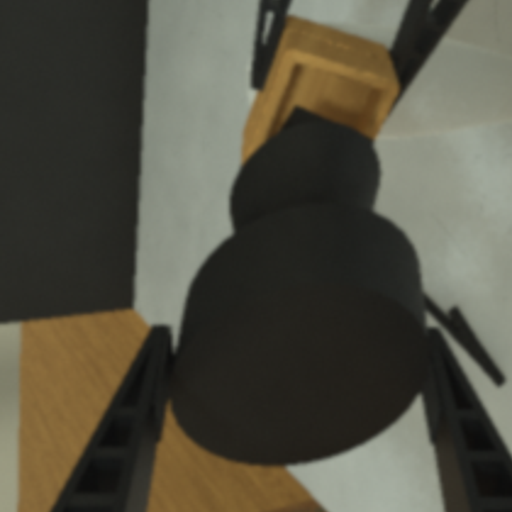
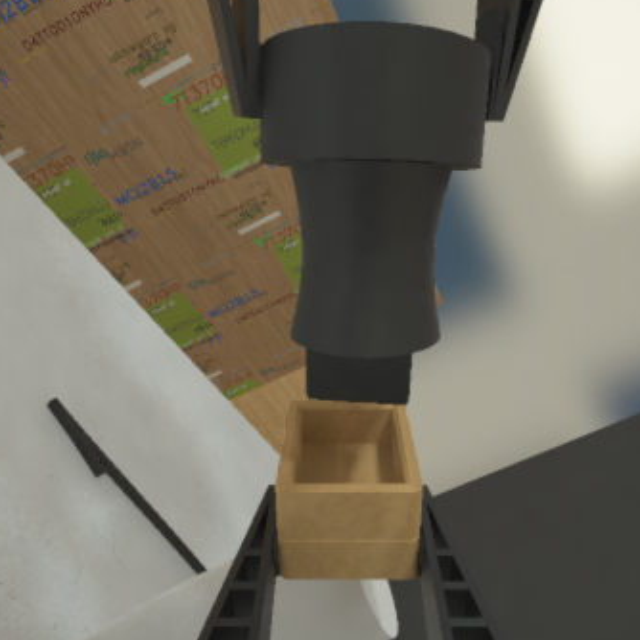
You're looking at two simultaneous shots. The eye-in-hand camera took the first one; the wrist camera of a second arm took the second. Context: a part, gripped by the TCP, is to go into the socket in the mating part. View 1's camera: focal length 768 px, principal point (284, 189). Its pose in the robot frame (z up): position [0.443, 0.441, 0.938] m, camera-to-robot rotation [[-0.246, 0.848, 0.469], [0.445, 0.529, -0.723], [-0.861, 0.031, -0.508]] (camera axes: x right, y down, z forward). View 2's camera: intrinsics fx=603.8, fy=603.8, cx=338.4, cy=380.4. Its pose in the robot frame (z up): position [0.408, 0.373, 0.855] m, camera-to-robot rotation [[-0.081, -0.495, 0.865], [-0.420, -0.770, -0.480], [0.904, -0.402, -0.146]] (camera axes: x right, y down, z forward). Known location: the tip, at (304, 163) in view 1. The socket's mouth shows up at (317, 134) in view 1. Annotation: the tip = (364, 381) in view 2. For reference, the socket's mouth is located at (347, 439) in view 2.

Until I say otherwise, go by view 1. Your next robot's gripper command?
Tilt the part's tail end 4.3° right and 6.6° towards the camera, pivoting on its tip. Roll it 7.7° counterclockwise, as seen from its tail end. Move the part 3.7 mm right. Then push it straight in.

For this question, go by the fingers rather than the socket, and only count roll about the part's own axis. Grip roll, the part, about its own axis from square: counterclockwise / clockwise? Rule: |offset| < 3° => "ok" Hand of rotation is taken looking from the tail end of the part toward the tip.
Clockwise

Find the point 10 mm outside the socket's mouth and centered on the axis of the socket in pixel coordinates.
(319, 154)

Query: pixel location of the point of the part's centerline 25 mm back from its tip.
(301, 236)

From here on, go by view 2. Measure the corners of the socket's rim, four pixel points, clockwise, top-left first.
(301, 405), (392, 405), (405, 480), (292, 480)

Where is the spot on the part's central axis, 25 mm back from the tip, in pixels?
(367, 266)

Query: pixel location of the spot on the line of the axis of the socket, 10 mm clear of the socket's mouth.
(348, 400)

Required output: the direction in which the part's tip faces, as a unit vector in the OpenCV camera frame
[-0.02, 0.95, 0.30]

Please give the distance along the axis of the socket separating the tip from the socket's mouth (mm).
14.1

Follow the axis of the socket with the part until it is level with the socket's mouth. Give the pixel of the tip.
(362, 436)

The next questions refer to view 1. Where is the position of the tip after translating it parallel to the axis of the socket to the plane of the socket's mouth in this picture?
(302, 134)
